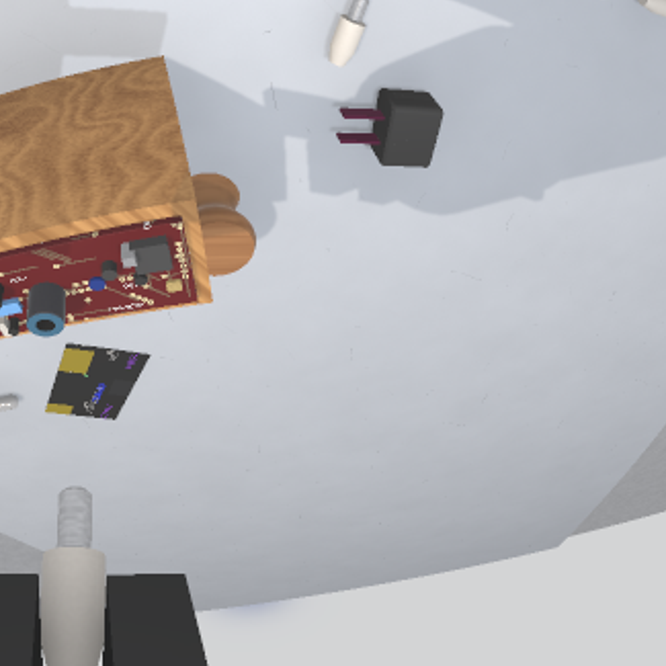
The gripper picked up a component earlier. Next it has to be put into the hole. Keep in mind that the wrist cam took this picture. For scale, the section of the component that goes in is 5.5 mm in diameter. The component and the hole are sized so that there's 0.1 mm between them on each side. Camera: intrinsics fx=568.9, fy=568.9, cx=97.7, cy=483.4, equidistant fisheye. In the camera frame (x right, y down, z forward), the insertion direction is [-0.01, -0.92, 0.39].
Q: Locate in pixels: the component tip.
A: (75, 490)

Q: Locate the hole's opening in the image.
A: (45, 325)

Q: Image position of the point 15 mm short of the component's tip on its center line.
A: (73, 580)

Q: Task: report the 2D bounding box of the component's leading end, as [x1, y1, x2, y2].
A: [63, 486, 87, 495]

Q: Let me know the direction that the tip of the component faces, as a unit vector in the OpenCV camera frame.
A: [0.01, -0.92, 0.39]

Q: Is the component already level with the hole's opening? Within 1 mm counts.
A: No

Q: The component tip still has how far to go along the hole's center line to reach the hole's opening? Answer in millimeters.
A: 69.1 mm

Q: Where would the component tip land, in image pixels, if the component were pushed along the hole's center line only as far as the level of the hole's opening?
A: (79, 210)

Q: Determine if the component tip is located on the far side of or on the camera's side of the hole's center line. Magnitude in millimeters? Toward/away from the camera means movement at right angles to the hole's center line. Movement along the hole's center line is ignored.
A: 43.4 mm to the camera's side

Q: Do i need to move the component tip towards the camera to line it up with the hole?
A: No

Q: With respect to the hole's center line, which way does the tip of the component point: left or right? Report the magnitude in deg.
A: 1° right

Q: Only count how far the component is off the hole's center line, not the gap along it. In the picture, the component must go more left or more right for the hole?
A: More left

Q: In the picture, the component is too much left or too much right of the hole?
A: Too much right
